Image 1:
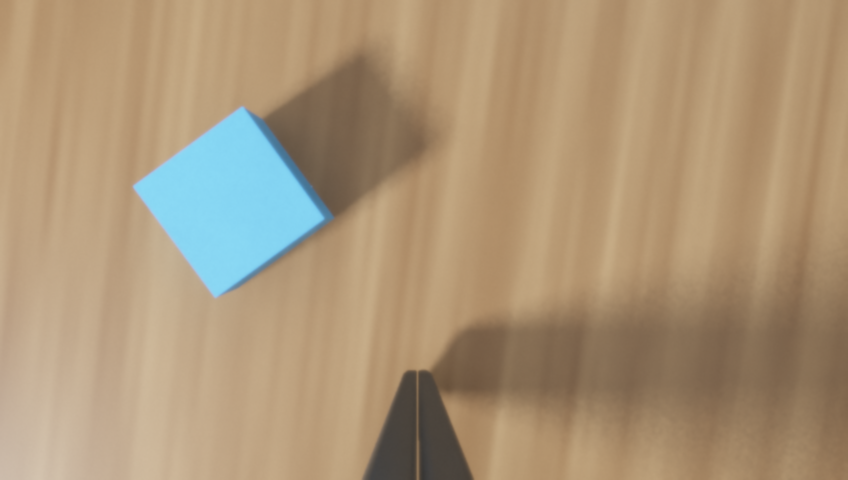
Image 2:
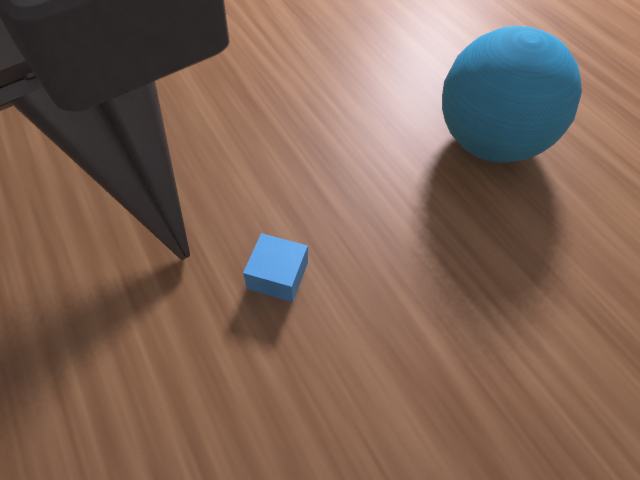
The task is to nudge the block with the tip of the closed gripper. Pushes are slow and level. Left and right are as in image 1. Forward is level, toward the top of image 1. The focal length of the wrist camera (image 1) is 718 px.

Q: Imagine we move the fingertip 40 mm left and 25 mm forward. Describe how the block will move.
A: It slides, and turns clockwise by about 45° (seen from above).
